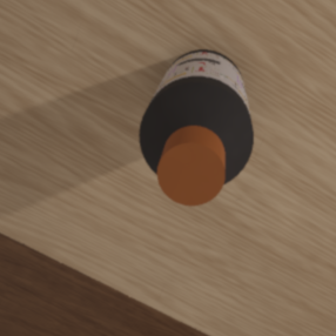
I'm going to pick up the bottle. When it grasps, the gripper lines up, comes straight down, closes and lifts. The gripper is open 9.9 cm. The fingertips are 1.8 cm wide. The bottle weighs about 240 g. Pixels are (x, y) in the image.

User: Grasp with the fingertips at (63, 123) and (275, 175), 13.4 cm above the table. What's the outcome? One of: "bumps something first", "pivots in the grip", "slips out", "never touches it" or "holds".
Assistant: holds
